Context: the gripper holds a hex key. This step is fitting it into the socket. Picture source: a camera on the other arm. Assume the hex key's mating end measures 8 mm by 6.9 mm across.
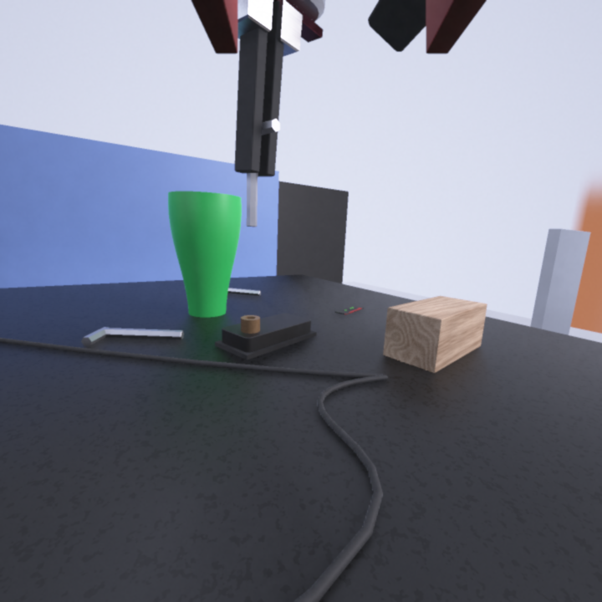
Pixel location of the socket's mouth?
(250, 317)

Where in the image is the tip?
(251, 226)

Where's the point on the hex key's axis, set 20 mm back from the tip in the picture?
(252, 198)

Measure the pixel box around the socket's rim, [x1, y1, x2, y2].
[245, 316, 255, 319]

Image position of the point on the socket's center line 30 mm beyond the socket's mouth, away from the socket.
(250, 280)

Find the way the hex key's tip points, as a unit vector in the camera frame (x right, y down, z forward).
[-0.04, 0.98, 0.19]

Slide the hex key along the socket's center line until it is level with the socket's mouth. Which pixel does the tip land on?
(250, 317)

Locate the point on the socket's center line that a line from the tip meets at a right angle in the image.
(251, 226)

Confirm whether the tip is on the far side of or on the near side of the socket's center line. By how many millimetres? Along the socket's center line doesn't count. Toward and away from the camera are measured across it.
Unclear from this view: somewhere between 9.0 mm to the near side and 4.0 mm to the far side. I'd look again from closer, or from another side.

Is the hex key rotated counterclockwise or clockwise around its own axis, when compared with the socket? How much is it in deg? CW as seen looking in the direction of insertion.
Unclear from this view: probably between 38° clockwise and 6° counterclockwise. I'd look again from closer, or from another side.
